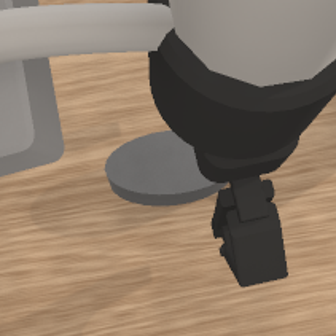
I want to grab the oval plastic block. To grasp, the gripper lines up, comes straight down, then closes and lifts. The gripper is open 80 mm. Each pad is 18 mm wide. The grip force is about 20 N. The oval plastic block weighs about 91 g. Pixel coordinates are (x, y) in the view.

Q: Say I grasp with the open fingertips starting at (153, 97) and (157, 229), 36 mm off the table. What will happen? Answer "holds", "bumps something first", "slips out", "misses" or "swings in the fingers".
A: holds
